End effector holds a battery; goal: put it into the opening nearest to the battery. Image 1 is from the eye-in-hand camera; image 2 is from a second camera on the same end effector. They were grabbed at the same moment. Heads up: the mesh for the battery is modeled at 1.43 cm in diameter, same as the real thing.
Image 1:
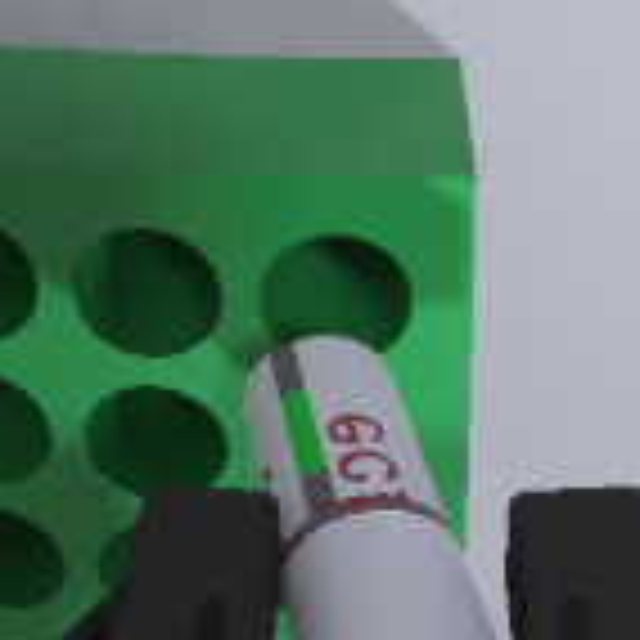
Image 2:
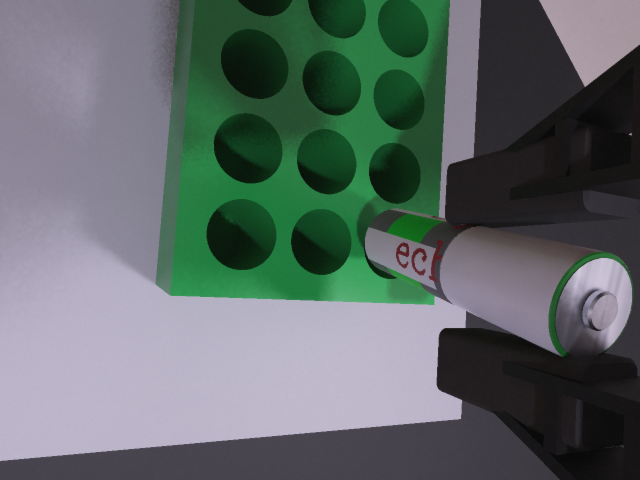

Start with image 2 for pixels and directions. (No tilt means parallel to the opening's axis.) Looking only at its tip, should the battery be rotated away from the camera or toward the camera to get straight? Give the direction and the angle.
Toward the camera, 3.3°

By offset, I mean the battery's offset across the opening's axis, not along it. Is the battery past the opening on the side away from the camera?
No

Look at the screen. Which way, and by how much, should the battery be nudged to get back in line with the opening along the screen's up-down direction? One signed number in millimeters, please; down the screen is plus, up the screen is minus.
+2 mm

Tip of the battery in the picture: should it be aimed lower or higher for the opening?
lower

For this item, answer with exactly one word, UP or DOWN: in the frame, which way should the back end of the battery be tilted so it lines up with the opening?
UP
